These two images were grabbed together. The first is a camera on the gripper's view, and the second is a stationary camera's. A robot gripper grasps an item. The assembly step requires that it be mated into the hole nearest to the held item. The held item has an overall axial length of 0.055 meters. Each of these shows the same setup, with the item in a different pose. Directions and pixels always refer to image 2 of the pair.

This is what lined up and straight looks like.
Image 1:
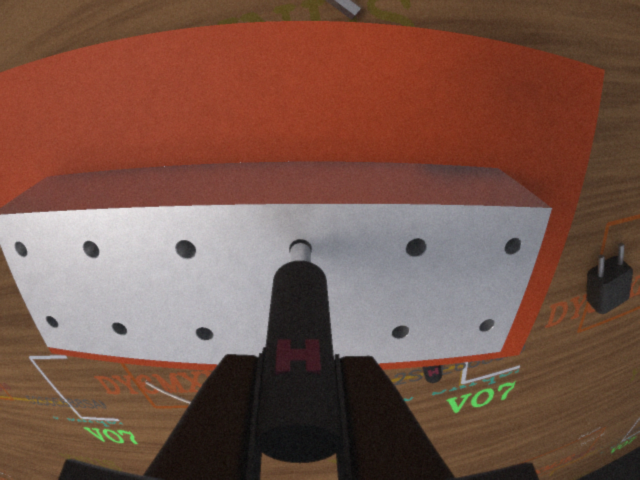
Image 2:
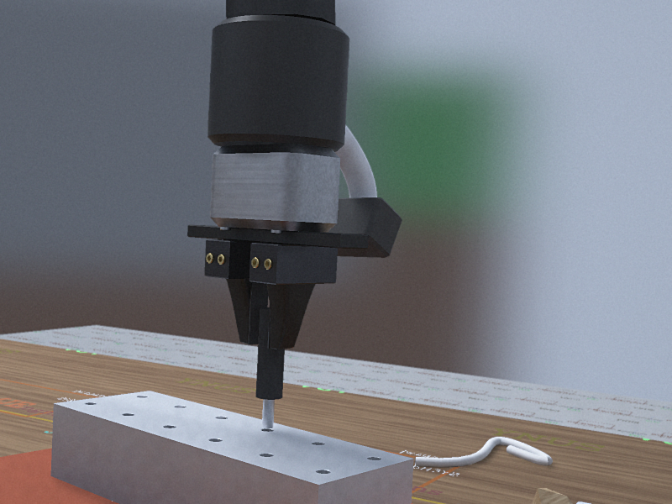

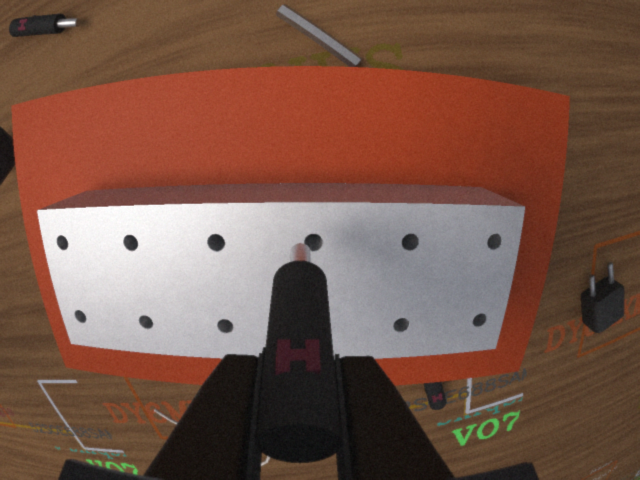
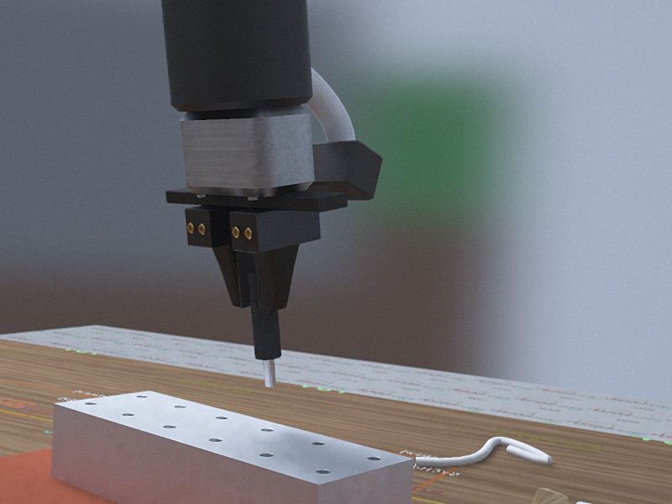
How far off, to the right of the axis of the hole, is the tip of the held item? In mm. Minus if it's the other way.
0.4
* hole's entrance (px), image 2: (267, 429)
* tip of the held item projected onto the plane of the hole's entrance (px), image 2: (268, 427)

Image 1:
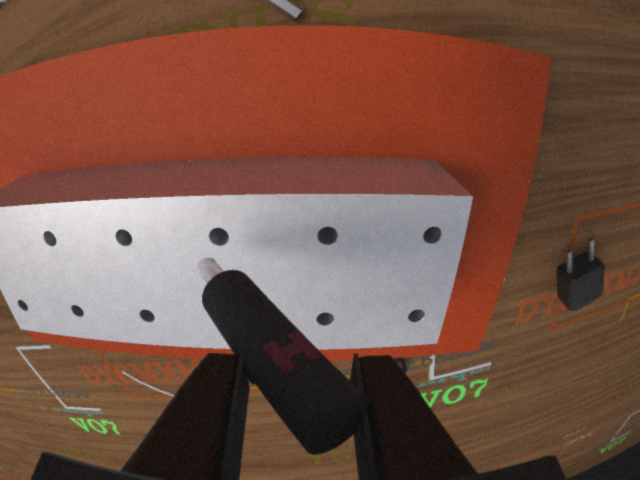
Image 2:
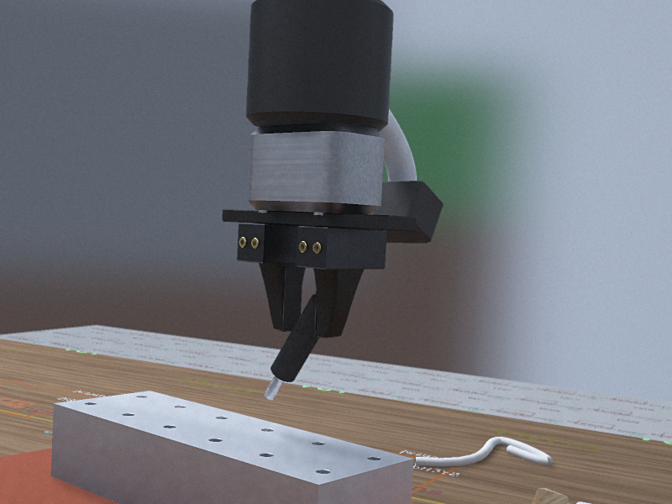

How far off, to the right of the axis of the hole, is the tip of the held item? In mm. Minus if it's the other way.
0.1
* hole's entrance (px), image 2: (267, 429)
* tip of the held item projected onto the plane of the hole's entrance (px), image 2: (267, 429)
